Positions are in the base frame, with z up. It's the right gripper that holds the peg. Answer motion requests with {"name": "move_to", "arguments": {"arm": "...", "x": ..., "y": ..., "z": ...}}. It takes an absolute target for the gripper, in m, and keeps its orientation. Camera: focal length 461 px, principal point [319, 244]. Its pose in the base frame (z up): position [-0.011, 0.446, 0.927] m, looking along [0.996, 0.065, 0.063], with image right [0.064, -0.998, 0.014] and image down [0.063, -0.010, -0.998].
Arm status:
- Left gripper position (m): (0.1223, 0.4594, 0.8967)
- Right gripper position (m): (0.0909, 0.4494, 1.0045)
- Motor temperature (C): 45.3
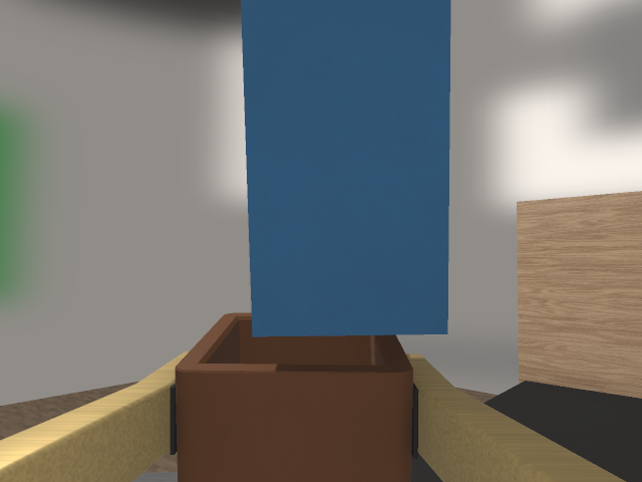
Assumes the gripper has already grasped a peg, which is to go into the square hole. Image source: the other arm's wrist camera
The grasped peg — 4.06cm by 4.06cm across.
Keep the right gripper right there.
{"name": "move_to", "arguments": {"arm": "right", "x": 0.0909, "y": 0.4494, "z": 1.0045}}
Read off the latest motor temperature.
45.3 C
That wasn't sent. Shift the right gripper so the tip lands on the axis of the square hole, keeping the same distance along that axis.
{"name": "move_to", "arguments": {"arm": "right", "x": 0.0967, "y": 0.4616, "z": 1.0054}}
